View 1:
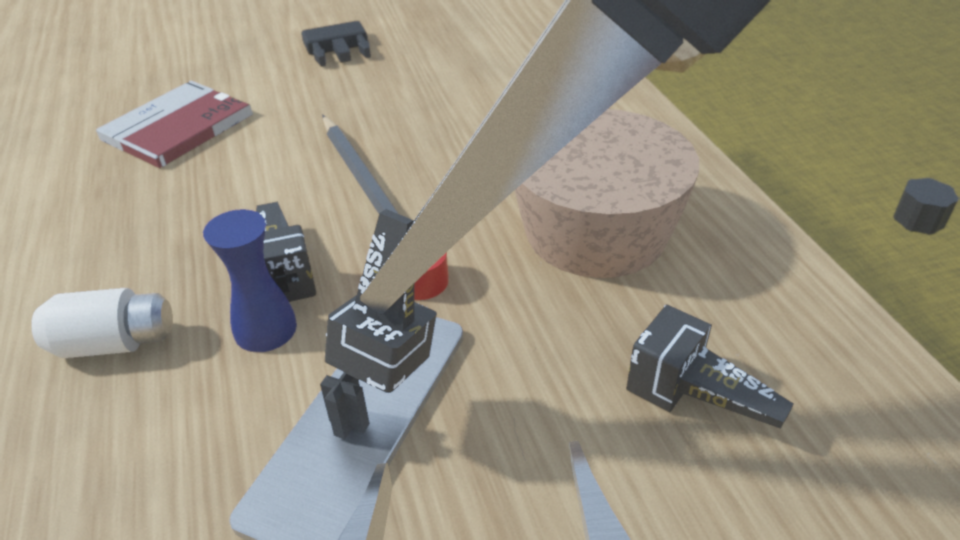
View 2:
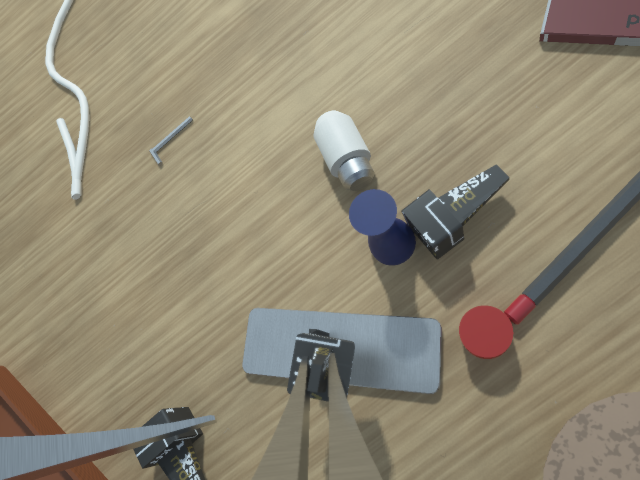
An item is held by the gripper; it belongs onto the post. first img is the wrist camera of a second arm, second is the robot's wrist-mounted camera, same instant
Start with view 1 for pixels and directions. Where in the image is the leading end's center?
(378, 358)

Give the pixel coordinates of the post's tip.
(340, 381)

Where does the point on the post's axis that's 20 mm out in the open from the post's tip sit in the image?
(330, 339)

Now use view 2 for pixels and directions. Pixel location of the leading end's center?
(323, 364)

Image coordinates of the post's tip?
(310, 342)

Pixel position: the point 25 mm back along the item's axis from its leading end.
(319, 370)

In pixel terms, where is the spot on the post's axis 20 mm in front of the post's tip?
(295, 339)

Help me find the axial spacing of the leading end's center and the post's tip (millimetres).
5.3

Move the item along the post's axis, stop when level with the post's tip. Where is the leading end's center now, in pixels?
(327, 365)

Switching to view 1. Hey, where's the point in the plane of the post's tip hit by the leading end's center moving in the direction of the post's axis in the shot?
(379, 369)

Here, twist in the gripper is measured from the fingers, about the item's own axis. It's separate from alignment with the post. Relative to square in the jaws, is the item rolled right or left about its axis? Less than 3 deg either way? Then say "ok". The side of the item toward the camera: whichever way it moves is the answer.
Left

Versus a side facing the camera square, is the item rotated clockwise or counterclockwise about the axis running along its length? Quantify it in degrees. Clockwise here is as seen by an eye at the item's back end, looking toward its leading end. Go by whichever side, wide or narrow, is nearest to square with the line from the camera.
29 deg clockwise

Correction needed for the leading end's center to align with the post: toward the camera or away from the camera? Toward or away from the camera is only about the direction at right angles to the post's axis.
Toward

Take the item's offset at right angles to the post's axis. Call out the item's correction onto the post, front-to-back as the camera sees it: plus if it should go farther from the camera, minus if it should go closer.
-1.4 mm

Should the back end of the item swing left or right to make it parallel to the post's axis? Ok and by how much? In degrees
14 deg left

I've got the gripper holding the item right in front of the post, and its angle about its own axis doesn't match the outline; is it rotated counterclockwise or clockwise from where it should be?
It's rotated 5° clockwise from where it should be.

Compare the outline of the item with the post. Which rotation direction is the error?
Clockwise

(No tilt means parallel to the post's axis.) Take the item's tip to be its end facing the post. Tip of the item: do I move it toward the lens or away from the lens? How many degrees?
Away from the lens, 8°

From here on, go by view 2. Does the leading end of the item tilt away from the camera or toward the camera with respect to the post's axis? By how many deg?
15 deg away

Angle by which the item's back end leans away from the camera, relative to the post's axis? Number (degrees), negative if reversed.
-15
